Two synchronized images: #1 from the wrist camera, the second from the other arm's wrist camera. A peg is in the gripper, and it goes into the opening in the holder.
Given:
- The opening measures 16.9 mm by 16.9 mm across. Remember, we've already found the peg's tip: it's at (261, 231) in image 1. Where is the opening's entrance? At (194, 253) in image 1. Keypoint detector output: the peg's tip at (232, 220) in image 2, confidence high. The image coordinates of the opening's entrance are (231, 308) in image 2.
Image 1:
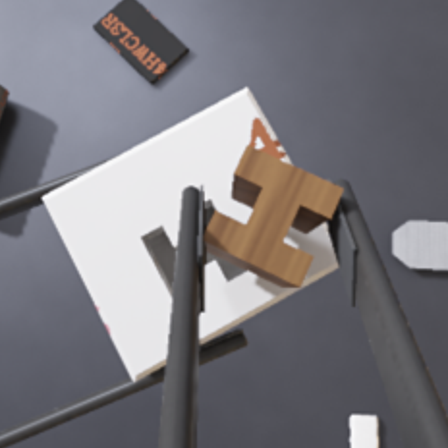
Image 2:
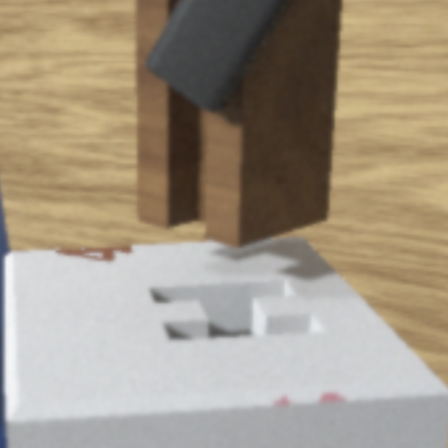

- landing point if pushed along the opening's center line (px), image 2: (230, 268)
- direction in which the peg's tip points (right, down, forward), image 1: [0.02, 0.21, 0.98]
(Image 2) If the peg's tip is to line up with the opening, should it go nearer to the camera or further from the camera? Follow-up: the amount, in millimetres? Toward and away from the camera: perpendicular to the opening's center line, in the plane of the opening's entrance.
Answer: nearer, 14 mm
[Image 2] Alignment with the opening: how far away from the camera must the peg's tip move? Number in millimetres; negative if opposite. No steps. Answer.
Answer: -14
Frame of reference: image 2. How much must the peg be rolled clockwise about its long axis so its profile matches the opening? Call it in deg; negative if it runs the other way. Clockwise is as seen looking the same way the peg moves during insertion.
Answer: 36
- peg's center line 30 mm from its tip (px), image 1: (271, 216)
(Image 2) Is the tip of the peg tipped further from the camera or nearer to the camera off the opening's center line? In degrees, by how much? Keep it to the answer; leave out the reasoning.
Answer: 0°
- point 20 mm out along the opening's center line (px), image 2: (236, 132)
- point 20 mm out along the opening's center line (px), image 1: (189, 248)
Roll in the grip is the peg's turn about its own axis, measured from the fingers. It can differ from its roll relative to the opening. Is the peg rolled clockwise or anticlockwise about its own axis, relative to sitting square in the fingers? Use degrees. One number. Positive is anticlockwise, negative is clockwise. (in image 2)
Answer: -28
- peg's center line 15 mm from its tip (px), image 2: (235, 97)
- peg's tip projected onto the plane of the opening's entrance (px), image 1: (260, 233)
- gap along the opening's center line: 6 mm
